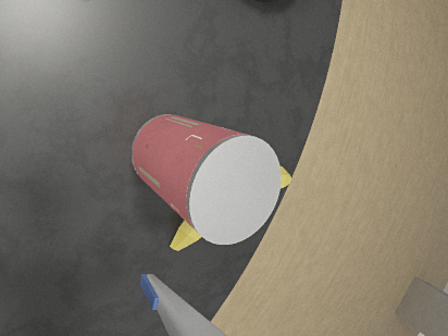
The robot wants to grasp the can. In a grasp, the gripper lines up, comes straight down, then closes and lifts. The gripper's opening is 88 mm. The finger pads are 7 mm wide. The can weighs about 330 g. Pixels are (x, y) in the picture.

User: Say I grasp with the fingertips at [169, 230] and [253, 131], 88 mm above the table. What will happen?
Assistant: It's held firmly, and lifts cleanly.
